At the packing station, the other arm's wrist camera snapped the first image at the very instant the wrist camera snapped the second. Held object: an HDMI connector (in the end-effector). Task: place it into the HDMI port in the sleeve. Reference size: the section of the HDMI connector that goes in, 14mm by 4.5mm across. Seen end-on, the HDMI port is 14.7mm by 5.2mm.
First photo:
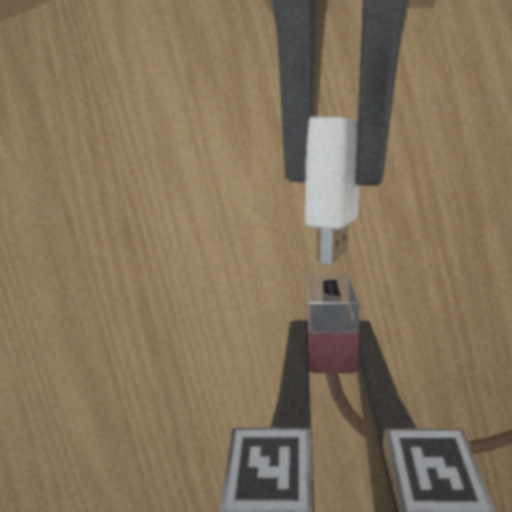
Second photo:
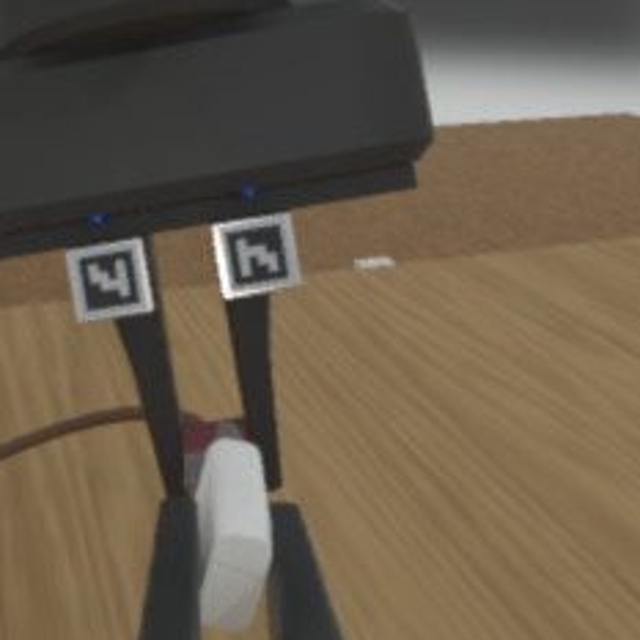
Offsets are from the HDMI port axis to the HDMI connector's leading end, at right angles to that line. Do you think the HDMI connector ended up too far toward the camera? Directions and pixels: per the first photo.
Yes

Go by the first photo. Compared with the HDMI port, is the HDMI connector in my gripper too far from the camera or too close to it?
It's too close to the camera.
